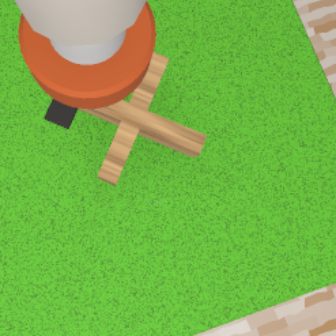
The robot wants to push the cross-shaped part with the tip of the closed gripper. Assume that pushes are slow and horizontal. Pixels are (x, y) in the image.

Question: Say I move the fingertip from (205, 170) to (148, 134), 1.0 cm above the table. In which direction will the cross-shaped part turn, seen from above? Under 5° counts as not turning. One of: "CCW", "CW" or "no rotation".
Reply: CCW
